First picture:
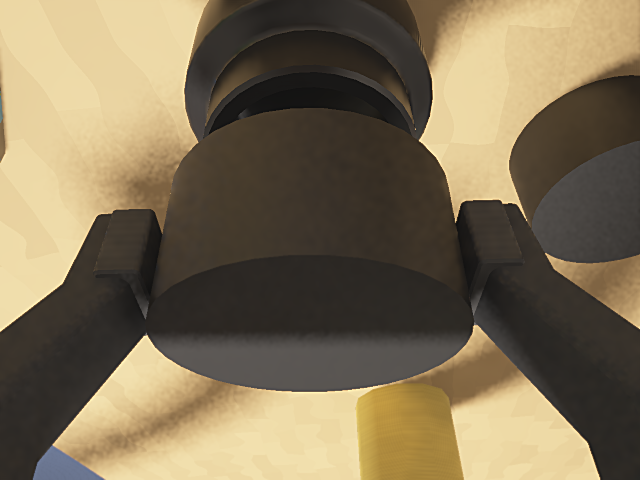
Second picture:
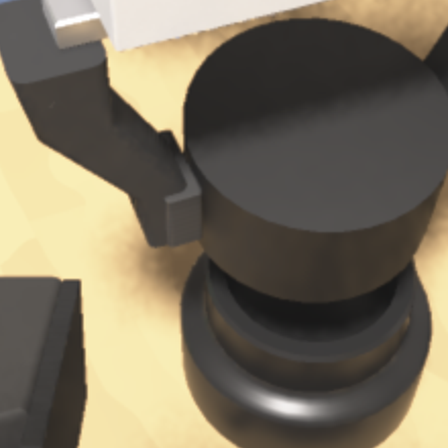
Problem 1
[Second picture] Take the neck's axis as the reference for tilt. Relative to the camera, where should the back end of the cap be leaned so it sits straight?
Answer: Away from the camera
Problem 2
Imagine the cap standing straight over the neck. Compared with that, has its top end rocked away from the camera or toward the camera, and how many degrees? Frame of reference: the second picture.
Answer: Toward the camera, 5 degrees.
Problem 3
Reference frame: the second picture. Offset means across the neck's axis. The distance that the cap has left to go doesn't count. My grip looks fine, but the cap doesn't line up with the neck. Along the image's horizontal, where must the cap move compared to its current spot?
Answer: To the right of it.
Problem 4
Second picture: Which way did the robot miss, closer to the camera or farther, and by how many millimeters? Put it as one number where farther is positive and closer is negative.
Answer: +5.1 mm
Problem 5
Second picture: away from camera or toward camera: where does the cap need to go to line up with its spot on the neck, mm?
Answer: toward camera, 5.1 mm
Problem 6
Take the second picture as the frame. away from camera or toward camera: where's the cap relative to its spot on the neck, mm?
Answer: away from camera, 5.1 mm
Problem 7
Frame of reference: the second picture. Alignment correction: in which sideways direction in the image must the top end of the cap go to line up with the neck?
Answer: Left
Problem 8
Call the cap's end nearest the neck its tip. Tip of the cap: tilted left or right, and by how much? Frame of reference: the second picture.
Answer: Left by 2°
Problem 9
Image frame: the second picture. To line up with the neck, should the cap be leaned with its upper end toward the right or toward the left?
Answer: Its upper end should be leaned toward the left.
